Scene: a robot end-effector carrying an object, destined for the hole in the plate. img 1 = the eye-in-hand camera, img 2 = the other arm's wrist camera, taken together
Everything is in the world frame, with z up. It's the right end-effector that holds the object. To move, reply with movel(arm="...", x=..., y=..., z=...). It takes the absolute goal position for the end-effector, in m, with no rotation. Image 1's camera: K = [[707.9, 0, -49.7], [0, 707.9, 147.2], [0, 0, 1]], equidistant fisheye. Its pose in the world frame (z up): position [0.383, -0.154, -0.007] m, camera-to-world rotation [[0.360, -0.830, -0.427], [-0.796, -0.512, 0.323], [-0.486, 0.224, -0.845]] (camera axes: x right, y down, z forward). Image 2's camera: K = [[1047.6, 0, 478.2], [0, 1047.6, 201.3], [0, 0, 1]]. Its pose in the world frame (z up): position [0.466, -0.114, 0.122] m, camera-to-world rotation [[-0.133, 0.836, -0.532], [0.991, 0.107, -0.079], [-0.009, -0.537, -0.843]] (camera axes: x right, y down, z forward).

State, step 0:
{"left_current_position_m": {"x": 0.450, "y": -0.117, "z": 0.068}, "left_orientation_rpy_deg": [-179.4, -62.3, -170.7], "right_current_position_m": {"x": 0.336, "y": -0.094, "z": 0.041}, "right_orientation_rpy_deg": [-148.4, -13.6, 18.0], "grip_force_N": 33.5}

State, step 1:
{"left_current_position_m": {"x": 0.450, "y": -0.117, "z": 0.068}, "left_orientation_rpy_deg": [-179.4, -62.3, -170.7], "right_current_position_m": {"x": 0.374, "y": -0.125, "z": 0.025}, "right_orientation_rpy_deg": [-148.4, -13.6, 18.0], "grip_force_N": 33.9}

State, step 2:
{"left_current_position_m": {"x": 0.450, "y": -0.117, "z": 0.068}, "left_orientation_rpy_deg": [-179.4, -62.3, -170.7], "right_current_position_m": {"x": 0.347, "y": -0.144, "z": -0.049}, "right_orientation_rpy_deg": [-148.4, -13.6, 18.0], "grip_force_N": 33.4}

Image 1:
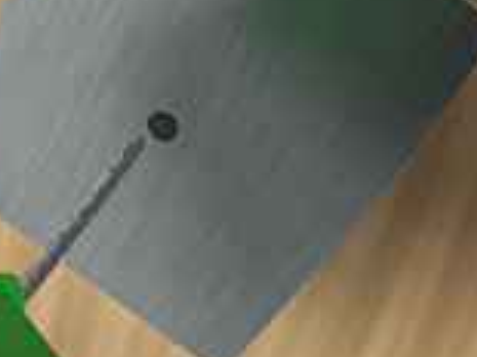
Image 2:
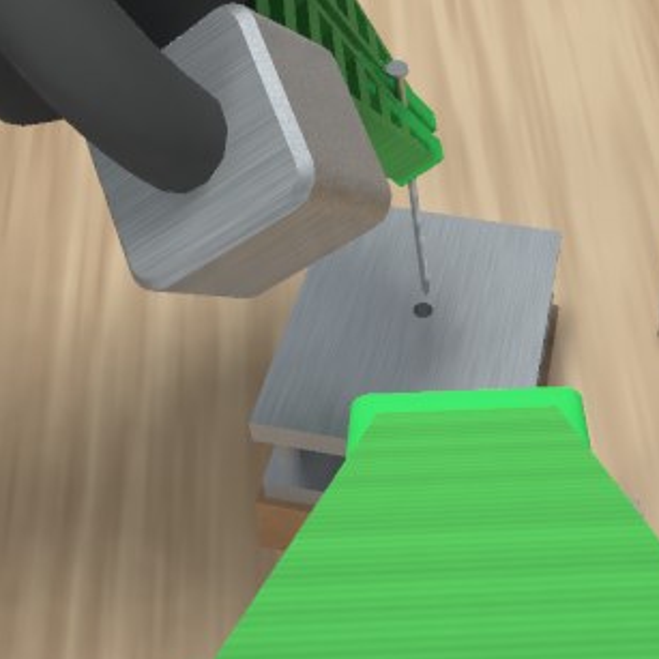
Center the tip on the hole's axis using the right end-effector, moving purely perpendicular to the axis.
movel(arm="right", x=0.347, y=-0.145, z=-0.049)
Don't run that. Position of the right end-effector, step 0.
{"x": 0.336, "y": -0.094, "z": 0.041}
